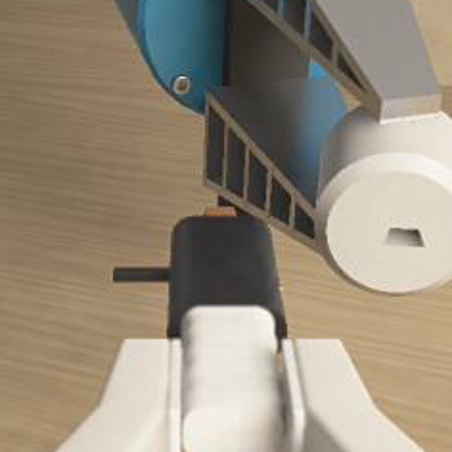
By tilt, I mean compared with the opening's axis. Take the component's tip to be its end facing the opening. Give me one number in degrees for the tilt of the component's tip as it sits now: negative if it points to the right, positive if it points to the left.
+7.4°

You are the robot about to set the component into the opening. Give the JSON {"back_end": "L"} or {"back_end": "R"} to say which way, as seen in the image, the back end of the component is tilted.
{"back_end": "R"}

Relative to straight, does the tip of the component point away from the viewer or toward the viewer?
away

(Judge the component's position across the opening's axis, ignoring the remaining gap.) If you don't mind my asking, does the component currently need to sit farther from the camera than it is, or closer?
farther

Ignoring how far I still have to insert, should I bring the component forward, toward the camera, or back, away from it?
I should bring it back.

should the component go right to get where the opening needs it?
yes
